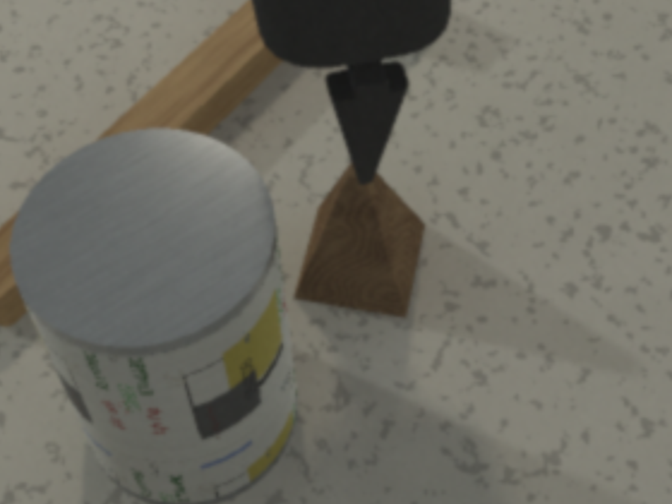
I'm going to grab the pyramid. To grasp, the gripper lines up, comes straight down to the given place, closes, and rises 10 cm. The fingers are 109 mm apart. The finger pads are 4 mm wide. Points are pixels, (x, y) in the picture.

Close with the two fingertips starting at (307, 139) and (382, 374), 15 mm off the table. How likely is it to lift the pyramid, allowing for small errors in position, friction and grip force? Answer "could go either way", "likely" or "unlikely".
could go either way
